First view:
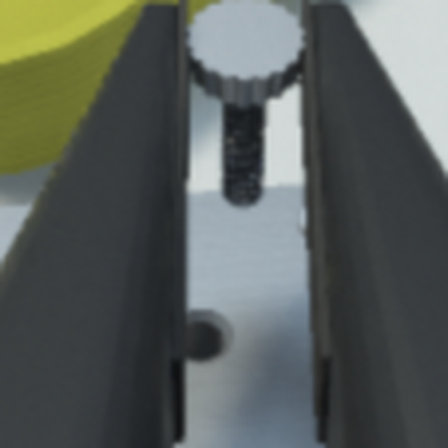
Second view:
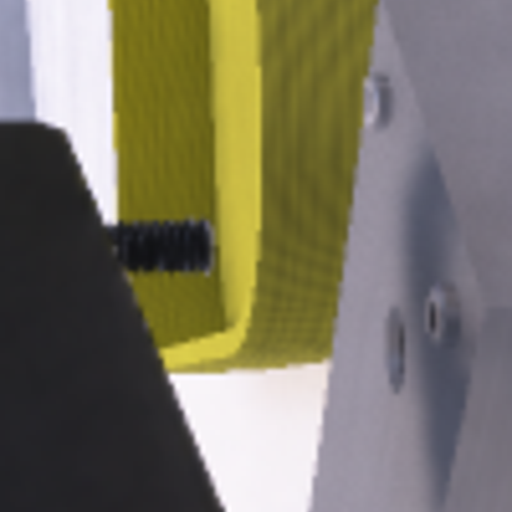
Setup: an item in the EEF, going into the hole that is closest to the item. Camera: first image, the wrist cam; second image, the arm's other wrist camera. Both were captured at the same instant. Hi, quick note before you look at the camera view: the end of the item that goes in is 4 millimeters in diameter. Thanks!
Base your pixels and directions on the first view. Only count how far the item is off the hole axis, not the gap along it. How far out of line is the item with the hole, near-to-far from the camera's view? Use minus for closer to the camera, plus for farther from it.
+7 mm

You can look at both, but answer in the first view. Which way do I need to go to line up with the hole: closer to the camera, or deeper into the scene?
Closer to the camera.

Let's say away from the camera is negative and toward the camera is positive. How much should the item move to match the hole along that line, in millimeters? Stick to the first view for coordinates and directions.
+7 mm

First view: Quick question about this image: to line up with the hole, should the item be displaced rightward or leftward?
It should be displaced leftward.

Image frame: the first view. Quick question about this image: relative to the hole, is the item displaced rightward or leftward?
It's displaced rightward.

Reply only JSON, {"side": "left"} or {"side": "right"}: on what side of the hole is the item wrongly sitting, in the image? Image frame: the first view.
{"side": "right"}
